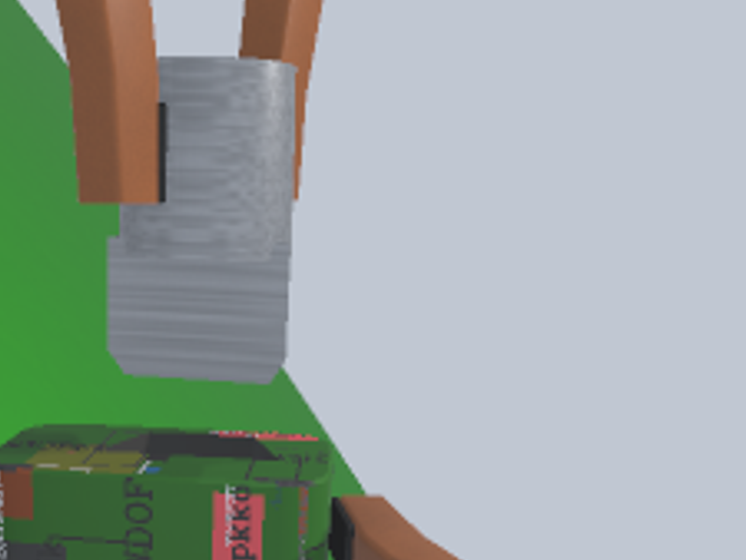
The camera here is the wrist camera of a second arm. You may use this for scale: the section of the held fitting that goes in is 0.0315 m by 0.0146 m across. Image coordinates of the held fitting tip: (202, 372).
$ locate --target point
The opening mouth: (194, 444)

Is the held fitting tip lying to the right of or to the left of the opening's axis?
right

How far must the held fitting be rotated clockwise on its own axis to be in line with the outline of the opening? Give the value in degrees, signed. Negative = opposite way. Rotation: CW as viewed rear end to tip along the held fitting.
-1

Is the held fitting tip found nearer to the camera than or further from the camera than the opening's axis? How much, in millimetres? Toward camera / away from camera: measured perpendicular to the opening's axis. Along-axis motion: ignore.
Can't tell exactly from this view: somewhere between 5 mm nearer and 5 mm further. A closer look or another angle would help.
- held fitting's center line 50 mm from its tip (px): (207, 95)
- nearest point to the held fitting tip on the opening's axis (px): (194, 373)
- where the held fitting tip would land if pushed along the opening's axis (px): (201, 442)
